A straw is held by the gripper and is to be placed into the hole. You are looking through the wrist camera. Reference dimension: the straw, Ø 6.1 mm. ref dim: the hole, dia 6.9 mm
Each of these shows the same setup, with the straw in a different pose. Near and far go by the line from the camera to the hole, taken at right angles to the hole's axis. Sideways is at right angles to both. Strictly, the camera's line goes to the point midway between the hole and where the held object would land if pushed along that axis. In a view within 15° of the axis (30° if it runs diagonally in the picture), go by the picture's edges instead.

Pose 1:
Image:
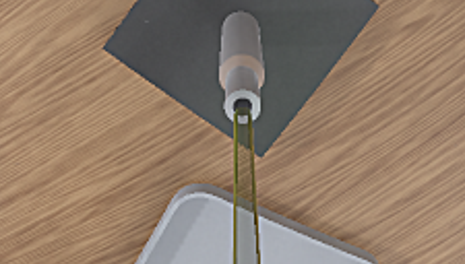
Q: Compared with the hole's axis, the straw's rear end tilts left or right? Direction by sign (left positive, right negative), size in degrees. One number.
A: 0.0
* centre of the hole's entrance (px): [242, 106]
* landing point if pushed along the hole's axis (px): [242, 106]

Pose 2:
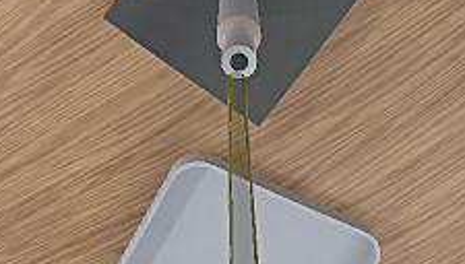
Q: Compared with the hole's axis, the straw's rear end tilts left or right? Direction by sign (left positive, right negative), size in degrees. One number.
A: -0.7
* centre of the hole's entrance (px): [239, 62]
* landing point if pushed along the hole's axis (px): [236, 64]

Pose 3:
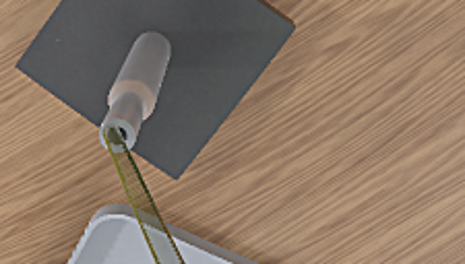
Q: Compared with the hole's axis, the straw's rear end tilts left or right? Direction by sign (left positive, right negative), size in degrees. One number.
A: -14.0
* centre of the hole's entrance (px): [117, 135]
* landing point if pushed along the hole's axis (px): [112, 130]

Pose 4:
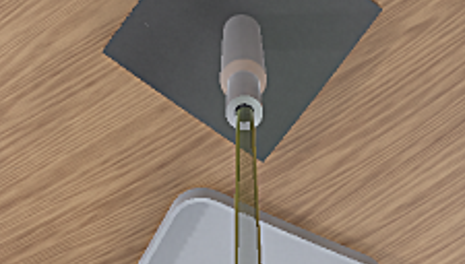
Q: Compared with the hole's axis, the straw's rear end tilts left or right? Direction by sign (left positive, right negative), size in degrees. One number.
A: 0.3
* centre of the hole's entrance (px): [244, 112]
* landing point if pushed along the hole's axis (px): [244, 112]

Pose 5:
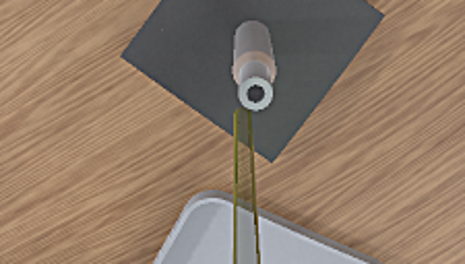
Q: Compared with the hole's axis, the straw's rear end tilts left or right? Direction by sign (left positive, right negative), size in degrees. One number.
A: -0.6
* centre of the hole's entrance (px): [255, 93]
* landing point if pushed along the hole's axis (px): [242, 96]

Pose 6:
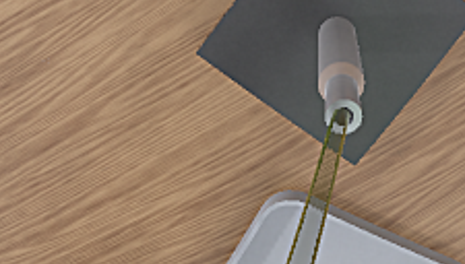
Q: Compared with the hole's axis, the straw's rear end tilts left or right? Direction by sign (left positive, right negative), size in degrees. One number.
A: 6.0
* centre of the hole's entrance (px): [343, 116]
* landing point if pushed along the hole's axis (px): [340, 113]

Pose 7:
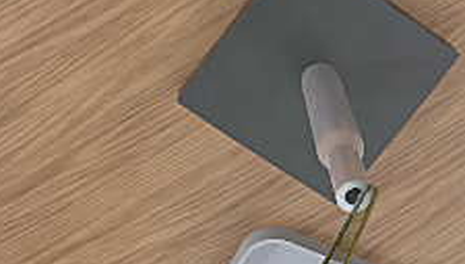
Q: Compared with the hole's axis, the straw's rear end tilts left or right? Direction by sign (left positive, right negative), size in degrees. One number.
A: 10.9
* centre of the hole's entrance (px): [354, 196]
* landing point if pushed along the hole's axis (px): [370, 190]

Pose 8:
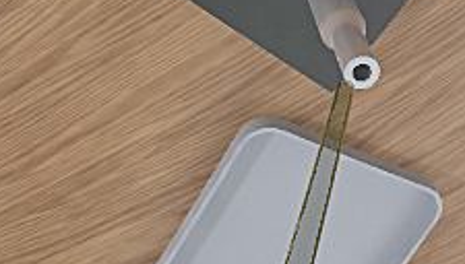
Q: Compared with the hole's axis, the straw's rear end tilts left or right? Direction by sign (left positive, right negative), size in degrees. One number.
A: 11.5
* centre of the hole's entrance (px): [362, 72]
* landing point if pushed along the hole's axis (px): [340, 74]
